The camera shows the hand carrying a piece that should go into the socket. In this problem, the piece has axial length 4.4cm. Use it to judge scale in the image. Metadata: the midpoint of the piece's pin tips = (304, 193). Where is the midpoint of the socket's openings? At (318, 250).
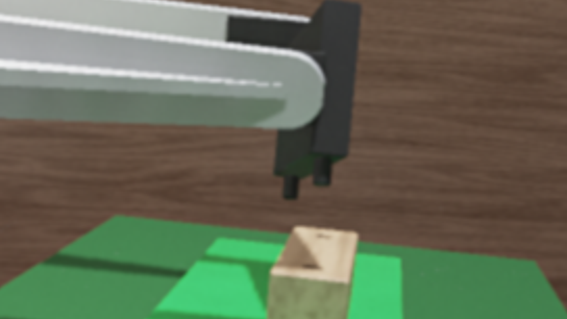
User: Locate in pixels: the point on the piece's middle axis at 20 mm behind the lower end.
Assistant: (311, 117)
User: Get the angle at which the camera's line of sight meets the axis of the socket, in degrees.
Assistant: 77
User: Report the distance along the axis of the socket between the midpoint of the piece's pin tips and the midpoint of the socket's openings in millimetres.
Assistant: 17.1 mm
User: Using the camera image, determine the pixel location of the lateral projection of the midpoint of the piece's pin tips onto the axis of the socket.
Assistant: (324, 188)
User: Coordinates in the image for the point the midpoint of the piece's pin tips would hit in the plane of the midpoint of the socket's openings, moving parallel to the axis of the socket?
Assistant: (298, 257)
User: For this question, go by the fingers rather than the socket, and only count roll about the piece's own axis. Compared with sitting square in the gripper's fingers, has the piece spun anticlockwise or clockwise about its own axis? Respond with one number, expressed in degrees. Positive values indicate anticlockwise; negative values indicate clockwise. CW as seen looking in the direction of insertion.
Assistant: +12
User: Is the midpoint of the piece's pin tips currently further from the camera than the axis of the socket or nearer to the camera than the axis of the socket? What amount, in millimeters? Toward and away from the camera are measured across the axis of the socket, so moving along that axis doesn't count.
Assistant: Hard to tell from this view: probably between 12.0 mm nearer and 1.0 mm nearer. I'd look again from closer, or from another side.
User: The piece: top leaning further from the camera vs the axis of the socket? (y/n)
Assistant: yes
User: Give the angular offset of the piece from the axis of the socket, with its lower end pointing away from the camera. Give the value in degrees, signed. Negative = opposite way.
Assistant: -16
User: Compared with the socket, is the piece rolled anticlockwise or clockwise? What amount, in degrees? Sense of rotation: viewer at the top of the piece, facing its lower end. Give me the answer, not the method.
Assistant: 16° anticlockwise
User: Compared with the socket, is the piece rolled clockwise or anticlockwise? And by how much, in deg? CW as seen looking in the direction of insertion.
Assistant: 16° anticlockwise
